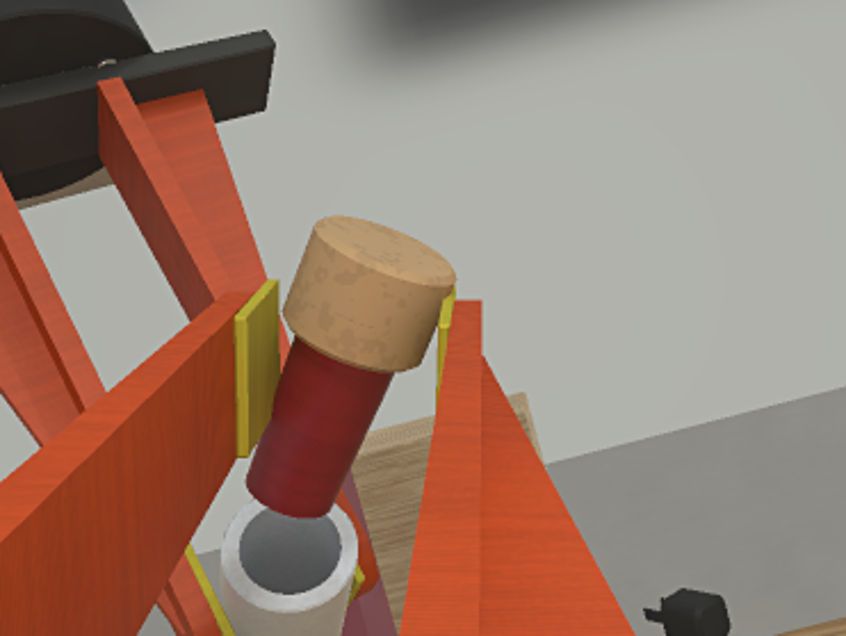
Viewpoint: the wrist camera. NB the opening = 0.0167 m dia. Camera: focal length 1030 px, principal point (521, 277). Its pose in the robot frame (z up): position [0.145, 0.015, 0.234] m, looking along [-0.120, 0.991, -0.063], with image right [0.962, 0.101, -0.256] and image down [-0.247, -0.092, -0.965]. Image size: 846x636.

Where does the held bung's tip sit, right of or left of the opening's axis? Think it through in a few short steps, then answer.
Leading end at (289, 491), opening at (290, 547)
Gap along the axis ≈ 14.2 mm
Pushed straight in, it lands at (285, 535)
Its miss has a component of 7.0 px left
Scale that way ≈ 6.13 px/mm
Offset = 7.0 / 6.13 = 1.1 mm
Answer: Left
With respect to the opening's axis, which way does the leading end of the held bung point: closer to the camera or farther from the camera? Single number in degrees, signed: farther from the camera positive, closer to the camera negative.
-29
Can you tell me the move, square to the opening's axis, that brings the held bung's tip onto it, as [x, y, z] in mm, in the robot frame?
[0.9, -1.2, -1.8]
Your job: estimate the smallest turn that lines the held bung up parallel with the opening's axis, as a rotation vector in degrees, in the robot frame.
[25, -3, -20]
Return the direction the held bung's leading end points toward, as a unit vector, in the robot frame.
[-0.63, 0.11, -0.77]
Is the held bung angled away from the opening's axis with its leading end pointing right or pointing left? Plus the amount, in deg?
14 deg left
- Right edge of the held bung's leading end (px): (333, 504)
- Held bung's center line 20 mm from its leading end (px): (334, 381)
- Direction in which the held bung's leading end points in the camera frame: [-0.39, 0.89, 0.24]
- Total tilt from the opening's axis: 32 deg
